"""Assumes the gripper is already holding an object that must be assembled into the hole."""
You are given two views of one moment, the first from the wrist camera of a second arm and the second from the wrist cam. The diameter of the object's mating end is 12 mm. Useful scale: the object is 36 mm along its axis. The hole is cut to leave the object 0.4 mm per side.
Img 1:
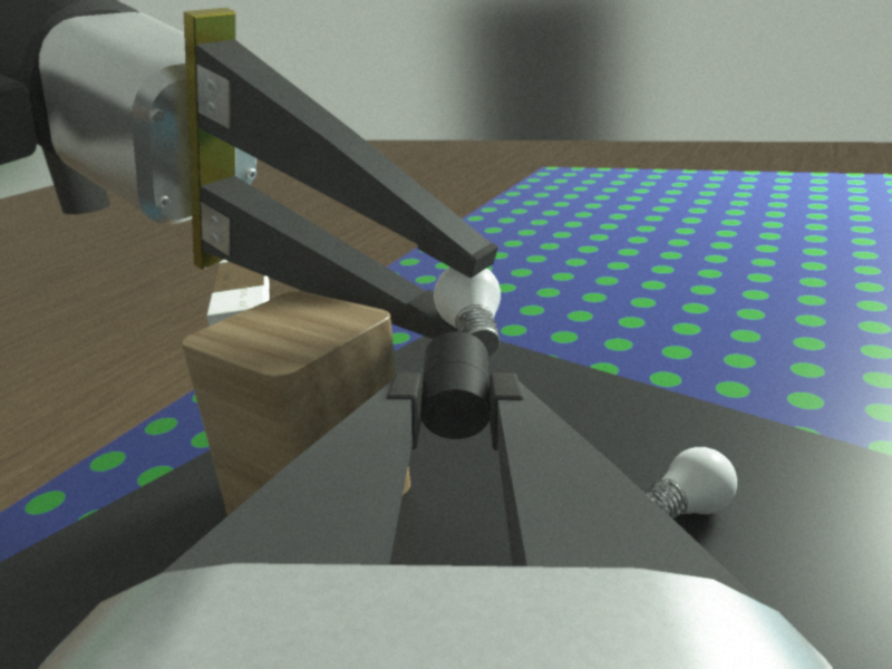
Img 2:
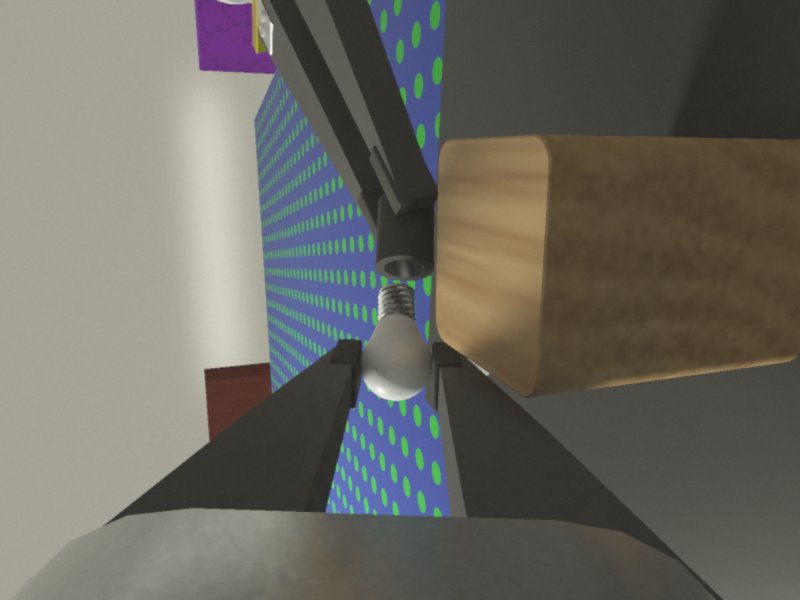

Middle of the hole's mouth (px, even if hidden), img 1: (456, 356)

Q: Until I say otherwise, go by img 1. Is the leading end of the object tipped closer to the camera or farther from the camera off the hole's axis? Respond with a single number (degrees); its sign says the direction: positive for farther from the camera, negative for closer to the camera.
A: +1

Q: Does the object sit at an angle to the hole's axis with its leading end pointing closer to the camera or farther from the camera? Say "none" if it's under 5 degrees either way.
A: none

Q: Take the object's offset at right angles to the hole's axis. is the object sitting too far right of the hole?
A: yes
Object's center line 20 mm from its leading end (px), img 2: (396, 347)
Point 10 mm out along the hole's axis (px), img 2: (403, 298)

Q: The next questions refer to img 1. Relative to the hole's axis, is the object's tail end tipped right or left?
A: Left

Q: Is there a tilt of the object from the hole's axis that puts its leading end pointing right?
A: Yes
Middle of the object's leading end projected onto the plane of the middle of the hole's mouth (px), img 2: (397, 278)
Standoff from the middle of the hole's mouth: 0.005 m
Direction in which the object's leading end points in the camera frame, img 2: [0.01, -0.85, 0.53]
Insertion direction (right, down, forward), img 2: [0.03, -0.92, 0.39]
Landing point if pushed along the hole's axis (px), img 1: (481, 355)

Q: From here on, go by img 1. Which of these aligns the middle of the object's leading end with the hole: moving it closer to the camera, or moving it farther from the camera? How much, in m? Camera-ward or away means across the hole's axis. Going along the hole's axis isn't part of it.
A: 0.001 m farther
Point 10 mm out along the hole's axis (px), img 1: (456, 335)
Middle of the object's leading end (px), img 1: (481, 344)
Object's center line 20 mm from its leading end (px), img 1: (469, 305)
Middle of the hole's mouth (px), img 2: (404, 268)
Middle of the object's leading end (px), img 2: (397, 292)

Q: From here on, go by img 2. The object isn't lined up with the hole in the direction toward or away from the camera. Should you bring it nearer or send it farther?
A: Nearer

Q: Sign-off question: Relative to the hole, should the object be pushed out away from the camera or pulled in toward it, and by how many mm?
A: In toward the camera, 7 mm
